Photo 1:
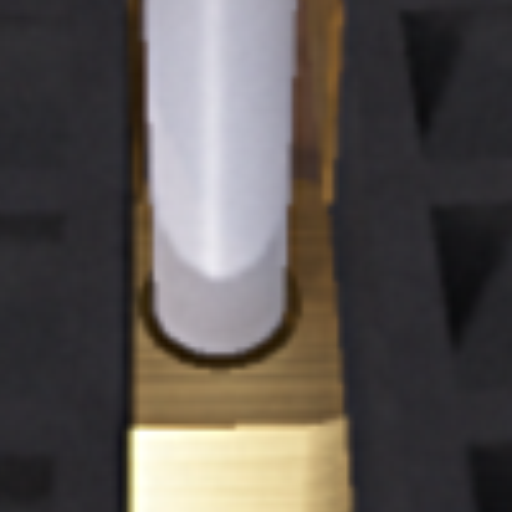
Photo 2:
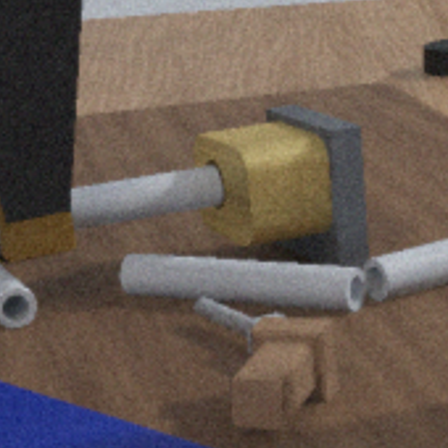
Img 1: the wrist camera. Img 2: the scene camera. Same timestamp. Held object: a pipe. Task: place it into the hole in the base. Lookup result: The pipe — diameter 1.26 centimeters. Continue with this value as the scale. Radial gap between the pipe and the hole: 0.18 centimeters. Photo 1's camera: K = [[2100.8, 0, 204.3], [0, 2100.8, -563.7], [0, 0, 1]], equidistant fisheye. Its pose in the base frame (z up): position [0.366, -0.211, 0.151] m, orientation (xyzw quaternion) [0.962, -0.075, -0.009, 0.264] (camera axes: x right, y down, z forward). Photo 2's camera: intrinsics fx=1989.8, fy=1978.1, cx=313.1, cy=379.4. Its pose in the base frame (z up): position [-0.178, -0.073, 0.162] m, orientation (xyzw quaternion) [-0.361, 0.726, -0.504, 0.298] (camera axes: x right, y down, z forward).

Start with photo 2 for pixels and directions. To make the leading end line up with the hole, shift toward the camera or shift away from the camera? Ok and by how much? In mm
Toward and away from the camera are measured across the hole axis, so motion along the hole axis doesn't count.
0 mm

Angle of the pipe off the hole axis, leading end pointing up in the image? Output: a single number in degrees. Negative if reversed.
0

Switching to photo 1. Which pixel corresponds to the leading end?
(219, 301)

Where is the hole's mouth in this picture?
(220, 304)

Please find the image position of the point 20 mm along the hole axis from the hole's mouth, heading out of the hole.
(221, 178)

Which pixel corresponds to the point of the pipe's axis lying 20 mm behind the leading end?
(220, 176)

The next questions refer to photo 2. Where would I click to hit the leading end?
(214, 185)

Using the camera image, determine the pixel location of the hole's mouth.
(214, 184)

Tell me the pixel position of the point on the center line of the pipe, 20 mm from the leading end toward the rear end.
(154, 195)

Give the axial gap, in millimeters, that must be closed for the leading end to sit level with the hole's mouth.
0 mm

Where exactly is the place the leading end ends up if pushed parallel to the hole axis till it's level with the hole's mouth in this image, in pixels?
(215, 185)

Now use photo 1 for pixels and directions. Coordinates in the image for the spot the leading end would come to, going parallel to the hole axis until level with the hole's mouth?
(219, 302)

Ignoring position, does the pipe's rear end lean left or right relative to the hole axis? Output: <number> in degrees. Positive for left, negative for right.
0
